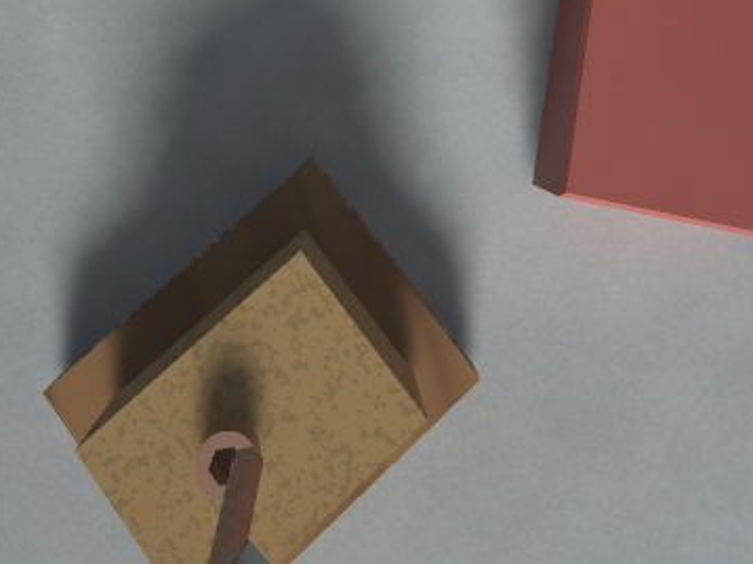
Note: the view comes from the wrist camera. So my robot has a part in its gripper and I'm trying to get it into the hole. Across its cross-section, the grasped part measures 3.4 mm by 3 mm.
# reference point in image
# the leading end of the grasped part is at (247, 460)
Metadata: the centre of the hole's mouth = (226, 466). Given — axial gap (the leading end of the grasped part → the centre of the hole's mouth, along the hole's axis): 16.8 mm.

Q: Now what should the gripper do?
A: Tilt the part's rear end 15.8 degrees nearer to the camera, pivoting on its leading end. Twist it 2.2 degrees clockwise, as seen from its rear end. Move the part 2.1 mm to the left and 6.4 mm further from the camera. Then push it straight in.
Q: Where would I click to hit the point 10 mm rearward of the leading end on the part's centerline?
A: (232, 530)
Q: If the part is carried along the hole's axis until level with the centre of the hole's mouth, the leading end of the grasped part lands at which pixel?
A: (259, 411)
